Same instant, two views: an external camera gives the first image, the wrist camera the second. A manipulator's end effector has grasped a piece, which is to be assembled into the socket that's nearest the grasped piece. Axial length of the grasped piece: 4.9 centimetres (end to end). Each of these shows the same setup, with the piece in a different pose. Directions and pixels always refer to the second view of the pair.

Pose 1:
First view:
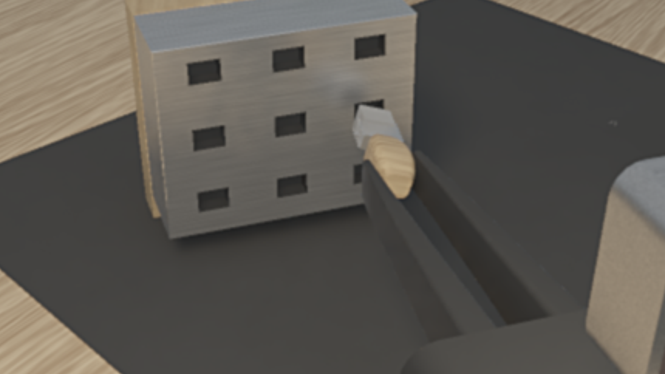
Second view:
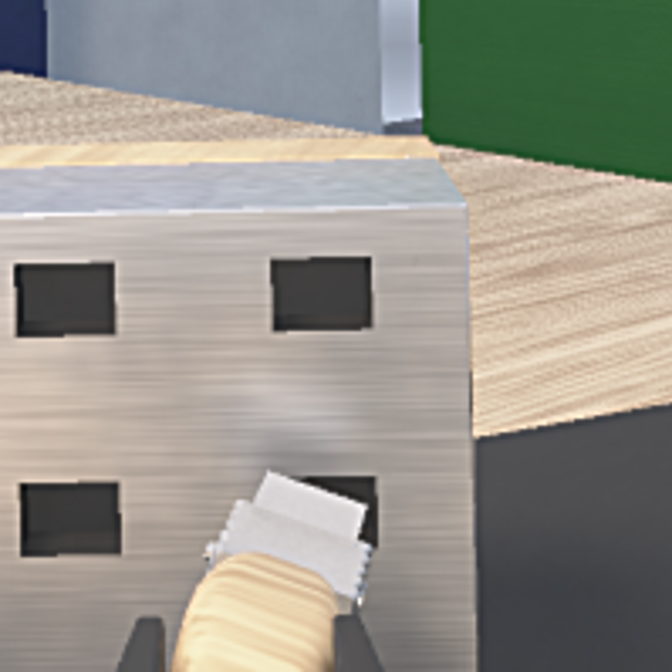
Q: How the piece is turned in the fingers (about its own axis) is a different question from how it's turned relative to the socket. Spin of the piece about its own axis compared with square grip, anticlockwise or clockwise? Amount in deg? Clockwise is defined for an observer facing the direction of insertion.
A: clockwise, 16°
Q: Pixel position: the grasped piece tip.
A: (307, 521)

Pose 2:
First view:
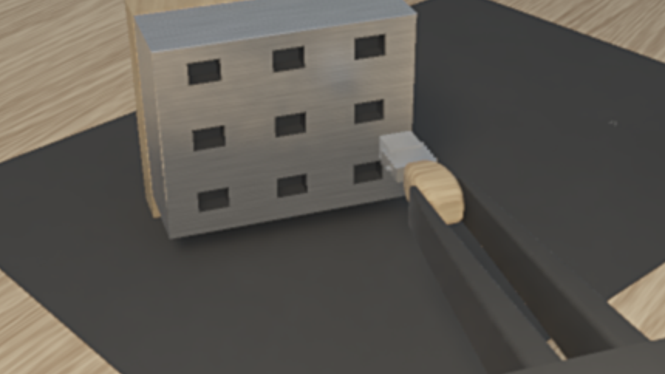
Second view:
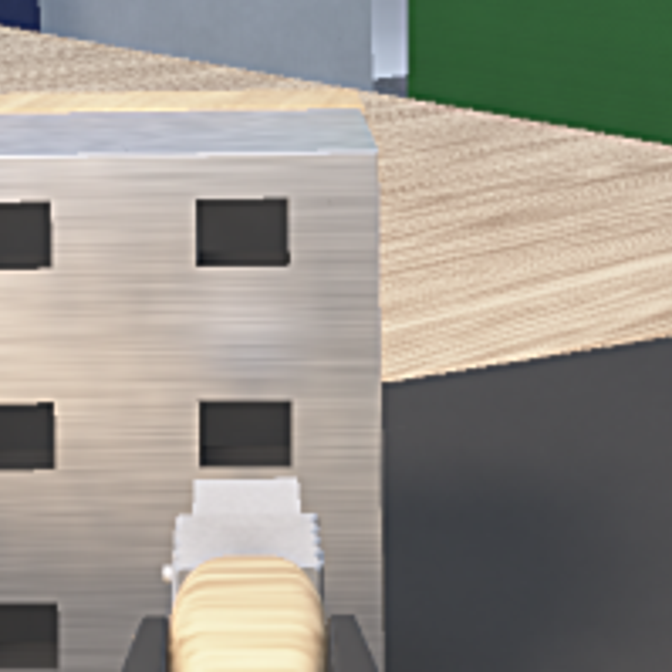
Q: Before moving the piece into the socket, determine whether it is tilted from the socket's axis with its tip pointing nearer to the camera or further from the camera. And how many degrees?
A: 0°
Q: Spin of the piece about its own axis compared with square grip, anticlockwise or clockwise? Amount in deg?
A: 0°
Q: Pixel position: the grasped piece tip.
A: (246, 513)
